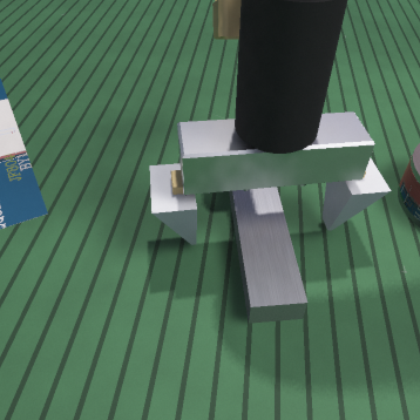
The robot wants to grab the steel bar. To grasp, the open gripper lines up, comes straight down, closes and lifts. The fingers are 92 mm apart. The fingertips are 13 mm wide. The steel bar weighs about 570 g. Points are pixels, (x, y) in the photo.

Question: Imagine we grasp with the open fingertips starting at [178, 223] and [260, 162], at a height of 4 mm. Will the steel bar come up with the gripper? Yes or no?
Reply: No
